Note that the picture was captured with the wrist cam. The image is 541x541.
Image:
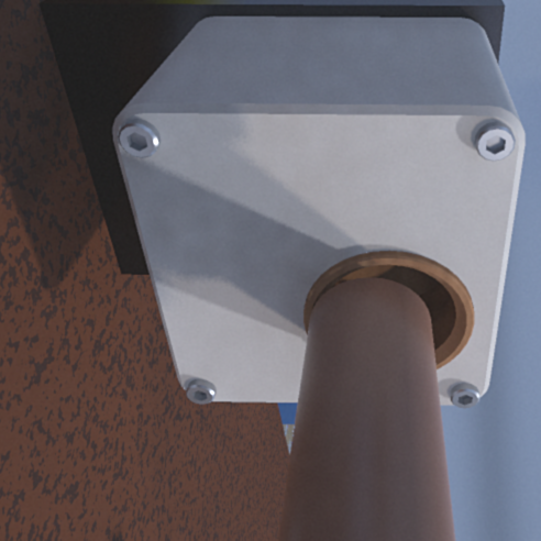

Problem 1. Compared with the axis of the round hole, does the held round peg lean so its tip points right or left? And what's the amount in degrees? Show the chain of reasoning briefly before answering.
Tip at (370, 326)
30 mm back along its center line: (368, 454)
If it were straight, that would be at (364, 462)
The difference has a component of 3.6 px right
At about 6.35 px/mm, that's 3.6 / 6.35 = 0.6 mm
Its back end leans asin(0.6 / 30) = 1° that way, so its tip points left
Final answer: Left, 1°
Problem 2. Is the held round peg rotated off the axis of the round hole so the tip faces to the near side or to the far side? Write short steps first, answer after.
If it were straight, the held round peg would be seen about 45° from end-on
It's seen about 41° from end-on
Its back end leans 45 - 41 = 4° to the near side, so its tip points to the far side
Final answer: Far side
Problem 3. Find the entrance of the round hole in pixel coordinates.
(388, 323)
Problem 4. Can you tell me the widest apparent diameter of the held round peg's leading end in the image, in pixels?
121 px
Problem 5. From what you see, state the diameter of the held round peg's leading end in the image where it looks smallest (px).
93 px
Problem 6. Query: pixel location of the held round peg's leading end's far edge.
(369, 371)
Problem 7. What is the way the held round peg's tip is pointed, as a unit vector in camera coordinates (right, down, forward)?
[0.00, -0.50, 0.86]
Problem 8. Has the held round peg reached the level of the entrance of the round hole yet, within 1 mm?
Yes
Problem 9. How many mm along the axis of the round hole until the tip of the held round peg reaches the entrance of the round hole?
1.0 mm
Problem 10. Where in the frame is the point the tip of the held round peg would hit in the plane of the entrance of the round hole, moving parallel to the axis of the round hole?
(370, 323)
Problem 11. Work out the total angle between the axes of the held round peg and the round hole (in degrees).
4°
